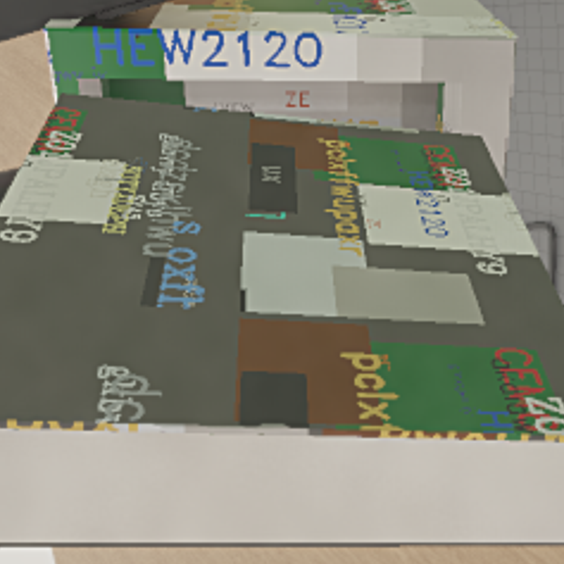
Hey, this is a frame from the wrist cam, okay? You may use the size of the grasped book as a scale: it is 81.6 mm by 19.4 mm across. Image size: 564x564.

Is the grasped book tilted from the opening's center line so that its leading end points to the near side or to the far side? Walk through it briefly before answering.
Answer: Leading end at (278, 160)
50 mm back along its center line: (280, 292)
If it were straight, that would be at (278, 265)
The difference has a component of 28.3 px to the far side
At about 5.77 px/mm, that's 28.3 / 5.77 = 4.9 mm
Its tail end leans asin(4.9 / 50) = 6° that way, so its leading end points to the near side
Final answer: near side
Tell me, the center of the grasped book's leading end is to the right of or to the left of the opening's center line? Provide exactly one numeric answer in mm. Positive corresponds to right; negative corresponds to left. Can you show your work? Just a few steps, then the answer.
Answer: Leading end at (278, 160), opening at (278, 126)
Gap along the axis ≈ 21.9 mm
Pushed straight in, it lands at (278, 128)
Its miss has a component of 0.0 px left
Scale that way ≈ 4.54 px/mm
Offset = 0.0 / 4.54 = 0.0 mm
Final answer: 0.0
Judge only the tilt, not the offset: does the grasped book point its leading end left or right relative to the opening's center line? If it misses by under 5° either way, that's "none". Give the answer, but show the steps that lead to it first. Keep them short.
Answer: Leading end at (278, 160)
50 mm back along its center line: (280, 292)
If it were straight, that would be at (278, 265)
The difference has a component of 1.5 px right
At about 6.52 px/mm, that's 1.5 / 6.52 = 0.2 mm
Its tail end leans asin(0.2 / 50) = 0° that way
Final answer: none
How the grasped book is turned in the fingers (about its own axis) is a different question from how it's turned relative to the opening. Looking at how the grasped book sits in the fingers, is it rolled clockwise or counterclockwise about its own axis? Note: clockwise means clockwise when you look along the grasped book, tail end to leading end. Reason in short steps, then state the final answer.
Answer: Across its leading end, its midline runs from (64, 140) to (472, 178)
Square in the fingers, that would run from (66, 161) to (475, 159)
So it's rolled about 6° clockwise
Final answer: clockwise
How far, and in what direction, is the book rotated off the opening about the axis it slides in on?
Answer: 6 degrees clockwise
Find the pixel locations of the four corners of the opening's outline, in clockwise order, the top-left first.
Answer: (77, 78), (462, 82), (457, 169), (90, 171)
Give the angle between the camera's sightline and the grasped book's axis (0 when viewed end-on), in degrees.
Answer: 24
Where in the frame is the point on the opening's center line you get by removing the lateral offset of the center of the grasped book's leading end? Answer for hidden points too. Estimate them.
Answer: (278, 157)
